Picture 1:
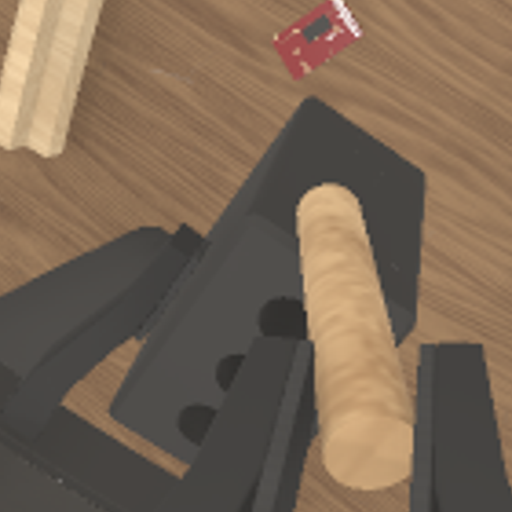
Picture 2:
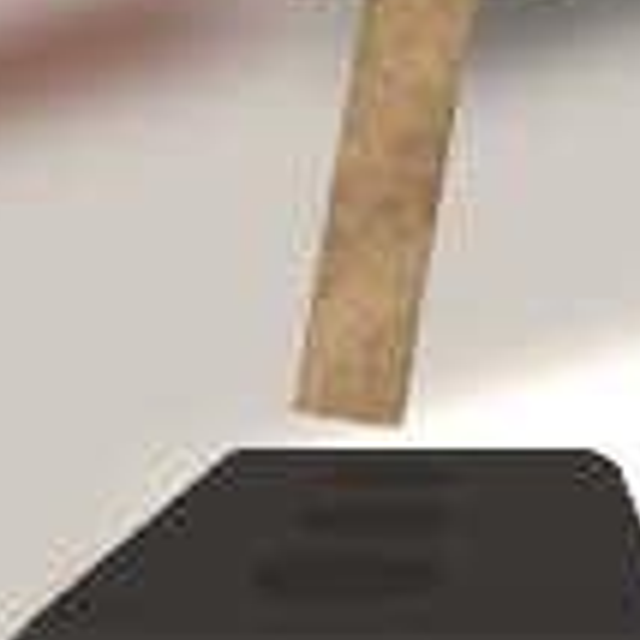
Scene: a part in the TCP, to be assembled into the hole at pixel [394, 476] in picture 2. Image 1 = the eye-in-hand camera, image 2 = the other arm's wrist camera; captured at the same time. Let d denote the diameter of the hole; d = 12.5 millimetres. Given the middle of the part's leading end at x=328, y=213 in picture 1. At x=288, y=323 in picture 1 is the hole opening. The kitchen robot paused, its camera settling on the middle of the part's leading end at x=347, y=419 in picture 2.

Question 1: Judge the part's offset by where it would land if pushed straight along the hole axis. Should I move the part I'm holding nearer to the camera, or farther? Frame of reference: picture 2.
I should move it nearer.

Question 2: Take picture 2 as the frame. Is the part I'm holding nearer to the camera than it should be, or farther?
It's farther than it should be.

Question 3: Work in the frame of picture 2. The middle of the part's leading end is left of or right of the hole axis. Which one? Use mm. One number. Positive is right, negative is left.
-4.4

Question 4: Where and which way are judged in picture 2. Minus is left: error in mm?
-4.4 mm

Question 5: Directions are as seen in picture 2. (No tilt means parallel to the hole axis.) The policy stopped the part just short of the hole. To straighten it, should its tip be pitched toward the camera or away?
Its tip should be pitched away from the camera.

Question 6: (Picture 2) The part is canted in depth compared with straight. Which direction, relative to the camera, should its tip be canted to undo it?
Away from the camera

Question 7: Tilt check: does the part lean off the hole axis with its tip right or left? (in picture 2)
Left

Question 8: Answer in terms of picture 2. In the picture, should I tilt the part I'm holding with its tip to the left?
No
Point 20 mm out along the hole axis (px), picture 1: x=270, y=381
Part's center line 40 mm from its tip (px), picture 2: x=410, y=56
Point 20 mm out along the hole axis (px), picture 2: x=391, y=251
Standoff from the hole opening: 1.3 mm
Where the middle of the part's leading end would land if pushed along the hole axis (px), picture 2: x=348, y=431
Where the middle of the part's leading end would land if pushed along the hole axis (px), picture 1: x=329, y=210
